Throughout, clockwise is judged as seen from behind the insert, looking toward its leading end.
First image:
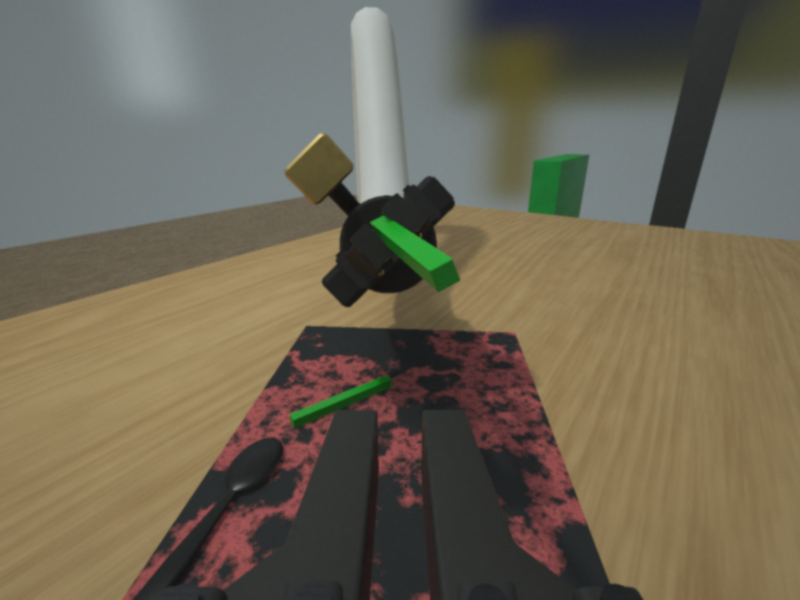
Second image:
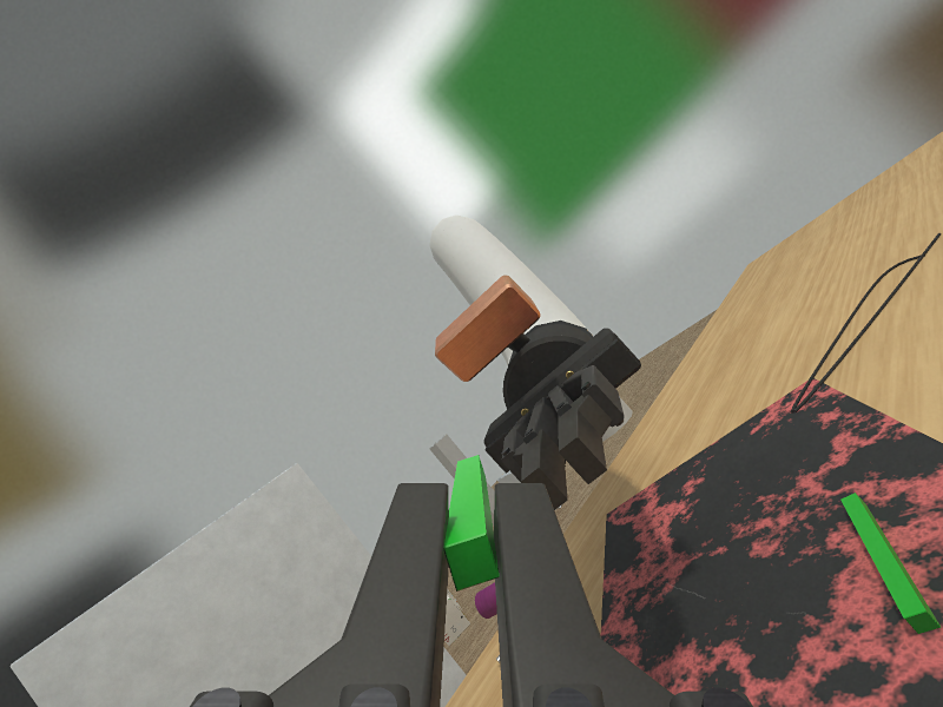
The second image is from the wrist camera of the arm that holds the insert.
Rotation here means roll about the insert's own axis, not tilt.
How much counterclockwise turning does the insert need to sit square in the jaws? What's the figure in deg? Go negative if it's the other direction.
-17.8

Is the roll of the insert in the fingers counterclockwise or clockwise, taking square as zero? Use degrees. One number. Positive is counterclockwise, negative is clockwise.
17.8
